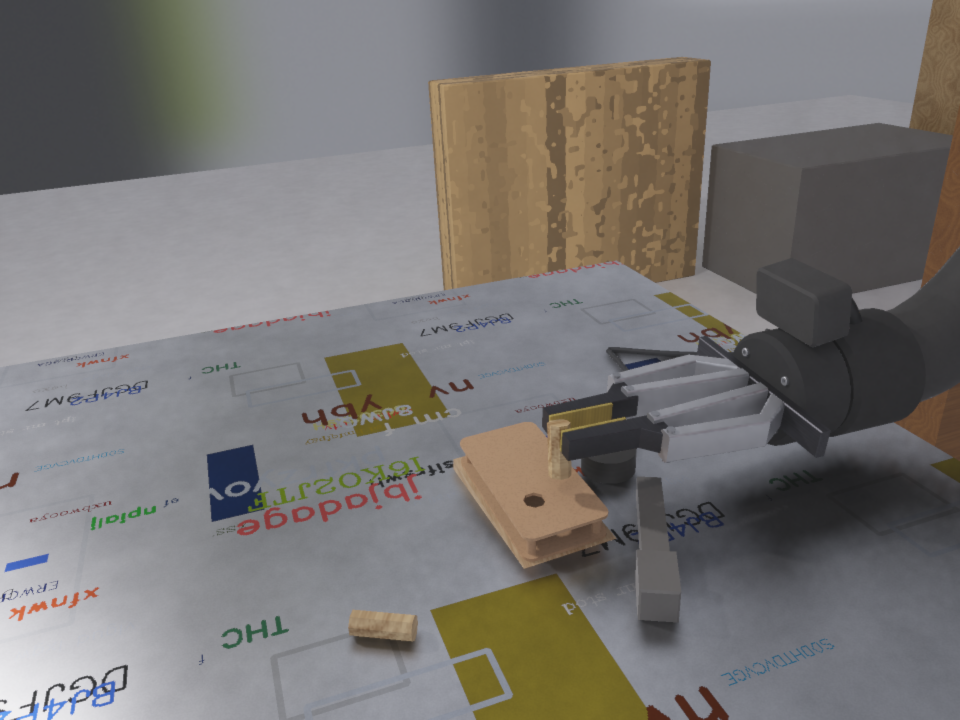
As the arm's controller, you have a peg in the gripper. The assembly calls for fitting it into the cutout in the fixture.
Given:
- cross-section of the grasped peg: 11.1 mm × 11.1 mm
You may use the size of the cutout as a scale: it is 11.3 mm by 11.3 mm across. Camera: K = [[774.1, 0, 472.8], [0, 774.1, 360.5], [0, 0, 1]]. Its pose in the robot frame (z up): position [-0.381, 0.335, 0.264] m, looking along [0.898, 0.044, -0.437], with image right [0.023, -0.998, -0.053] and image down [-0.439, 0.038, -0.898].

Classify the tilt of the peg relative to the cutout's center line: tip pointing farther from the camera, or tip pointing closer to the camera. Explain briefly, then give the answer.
If it were straight, the peg would be seen about 52° from end-on
It's seen about 66° from end-on
Its tail end leans 66 - 52 = 14° farther from the camera, so its tip points closer to the camera
Answer: closer

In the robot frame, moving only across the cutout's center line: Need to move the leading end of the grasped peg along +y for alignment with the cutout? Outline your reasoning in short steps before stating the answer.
Move right ≈ -13.0 mm, along [-0.08, -1.00, -0.04]
Move farther from the camera ≈ -7.1 mm, along [0.99, -0.08, 0.07]
y: -13.0 × -1.0 + -7.1 × -0.08 = 13.6 mm
Answer: yes

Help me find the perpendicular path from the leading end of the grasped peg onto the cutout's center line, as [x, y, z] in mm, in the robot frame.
[-6.0, 13.6, 0.0]

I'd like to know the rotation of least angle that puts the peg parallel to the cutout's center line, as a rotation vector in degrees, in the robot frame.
[2, -15, 0]

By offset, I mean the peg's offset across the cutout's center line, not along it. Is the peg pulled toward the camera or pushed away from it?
pushed

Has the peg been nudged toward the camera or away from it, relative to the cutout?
Away from it

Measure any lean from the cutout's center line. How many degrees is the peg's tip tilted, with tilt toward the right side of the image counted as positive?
3°

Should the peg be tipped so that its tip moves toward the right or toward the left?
Its tip should move toward the left.
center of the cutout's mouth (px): [534, 500]
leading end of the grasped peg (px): [560, 475]
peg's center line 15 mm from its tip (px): [559, 448]
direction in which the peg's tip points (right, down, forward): [0.05, 0.96, 0.27]
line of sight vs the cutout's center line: 50 degrees
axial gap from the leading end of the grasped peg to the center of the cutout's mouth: 11.8 mm
